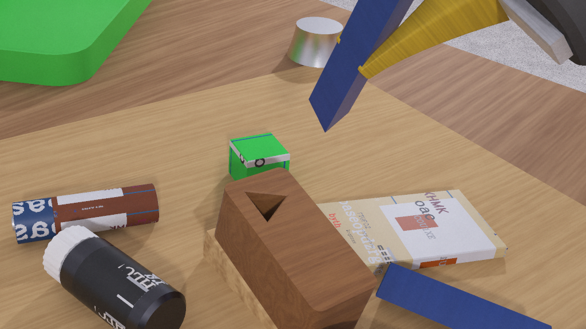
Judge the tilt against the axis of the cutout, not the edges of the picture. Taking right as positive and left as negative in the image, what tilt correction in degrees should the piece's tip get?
7°
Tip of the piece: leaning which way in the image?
Left
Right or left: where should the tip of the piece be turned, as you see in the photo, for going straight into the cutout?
right
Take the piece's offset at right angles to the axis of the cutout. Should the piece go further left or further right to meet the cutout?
left
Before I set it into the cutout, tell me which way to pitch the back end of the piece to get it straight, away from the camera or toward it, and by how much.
Away from the camera by 7°
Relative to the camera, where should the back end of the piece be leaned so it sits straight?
Away from the camera
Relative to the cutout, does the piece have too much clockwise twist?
Yes.
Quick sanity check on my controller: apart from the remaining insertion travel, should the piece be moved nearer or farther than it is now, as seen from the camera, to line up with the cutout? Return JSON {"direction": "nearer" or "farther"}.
{"direction": "nearer"}
